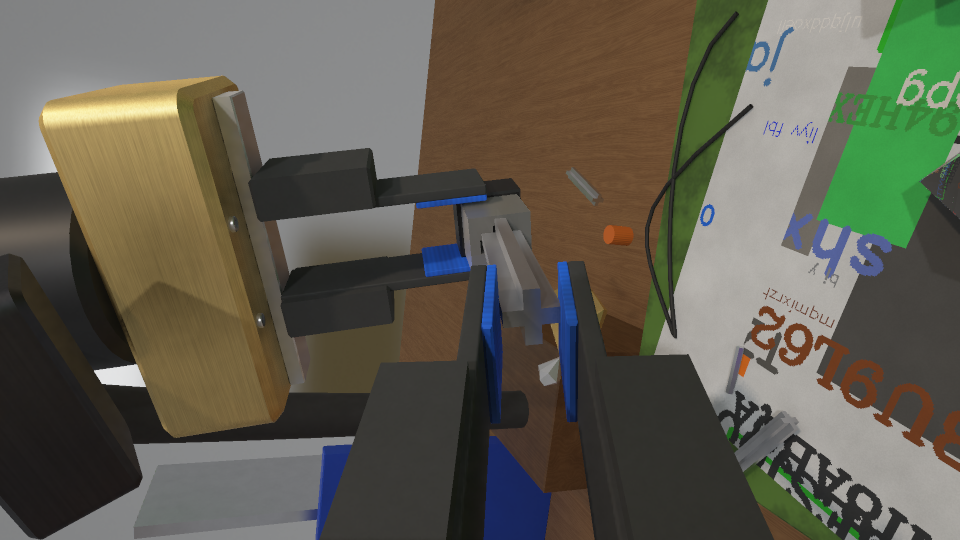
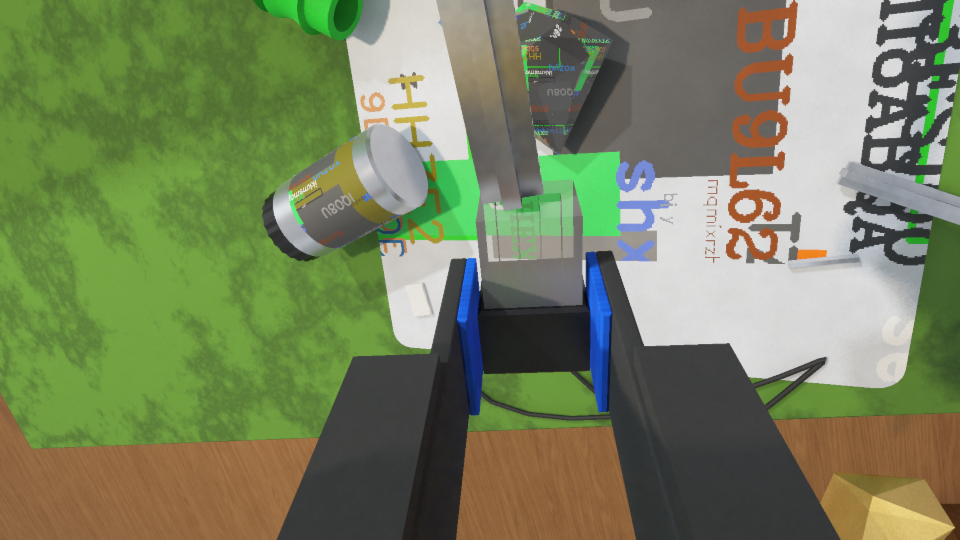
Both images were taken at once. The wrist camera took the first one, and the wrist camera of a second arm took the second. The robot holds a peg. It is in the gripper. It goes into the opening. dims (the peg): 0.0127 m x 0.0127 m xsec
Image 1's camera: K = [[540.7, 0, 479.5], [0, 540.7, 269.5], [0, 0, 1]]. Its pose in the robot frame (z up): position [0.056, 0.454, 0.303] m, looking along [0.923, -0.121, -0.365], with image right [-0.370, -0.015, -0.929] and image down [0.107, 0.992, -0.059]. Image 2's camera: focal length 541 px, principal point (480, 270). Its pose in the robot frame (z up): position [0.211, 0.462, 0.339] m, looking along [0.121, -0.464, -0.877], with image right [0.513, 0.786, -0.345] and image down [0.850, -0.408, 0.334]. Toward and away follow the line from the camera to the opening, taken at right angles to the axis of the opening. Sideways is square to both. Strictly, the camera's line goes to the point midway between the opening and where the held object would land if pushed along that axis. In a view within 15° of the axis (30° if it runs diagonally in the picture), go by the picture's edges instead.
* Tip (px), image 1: (501, 237)
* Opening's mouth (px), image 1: (501, 244)
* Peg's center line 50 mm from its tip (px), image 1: (522, 290)
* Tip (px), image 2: (513, 195)
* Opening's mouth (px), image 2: (527, 199)
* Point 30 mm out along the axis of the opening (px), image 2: (520, 44)
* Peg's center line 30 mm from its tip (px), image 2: (484, 45)
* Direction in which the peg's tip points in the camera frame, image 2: [0.21, 0.82, 0.54]
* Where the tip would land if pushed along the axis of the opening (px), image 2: (513, 199)
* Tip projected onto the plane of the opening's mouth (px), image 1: (500, 236)
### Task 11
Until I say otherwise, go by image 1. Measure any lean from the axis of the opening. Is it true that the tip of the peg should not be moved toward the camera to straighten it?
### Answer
No
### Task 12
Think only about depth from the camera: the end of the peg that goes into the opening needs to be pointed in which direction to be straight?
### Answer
Toward the camera
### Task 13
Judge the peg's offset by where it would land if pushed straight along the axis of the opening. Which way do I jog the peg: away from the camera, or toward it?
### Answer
away
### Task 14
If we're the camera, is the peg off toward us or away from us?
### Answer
toward us
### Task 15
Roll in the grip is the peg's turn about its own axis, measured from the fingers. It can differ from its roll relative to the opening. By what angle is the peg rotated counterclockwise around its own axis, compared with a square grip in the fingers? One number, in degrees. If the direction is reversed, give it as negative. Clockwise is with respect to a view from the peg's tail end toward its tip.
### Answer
1
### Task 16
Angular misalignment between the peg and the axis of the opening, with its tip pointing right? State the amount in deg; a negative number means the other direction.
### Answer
2
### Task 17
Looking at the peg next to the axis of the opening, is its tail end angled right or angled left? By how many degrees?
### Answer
Left, 2°
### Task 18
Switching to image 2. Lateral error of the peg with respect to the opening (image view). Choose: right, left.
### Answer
Left
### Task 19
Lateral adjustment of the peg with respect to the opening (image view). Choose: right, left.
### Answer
Right
